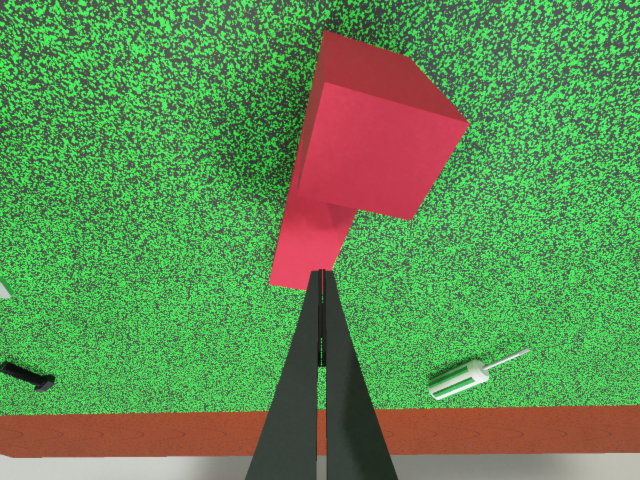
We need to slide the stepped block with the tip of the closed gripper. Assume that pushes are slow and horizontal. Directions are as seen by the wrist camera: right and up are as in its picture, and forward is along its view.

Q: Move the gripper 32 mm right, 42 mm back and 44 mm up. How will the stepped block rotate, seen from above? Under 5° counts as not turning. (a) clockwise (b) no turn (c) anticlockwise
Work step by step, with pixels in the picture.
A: The push goes from (322, 278) to (422, 156).
In the picture, it goes mostly up.
The center of mass is at (335, 176). Projected to the push's height, it's at (337, 214).
The push's line passes right of the center of mass.
Pushing up, right of the center of mass, turns it counterclockwise.
Answer: c
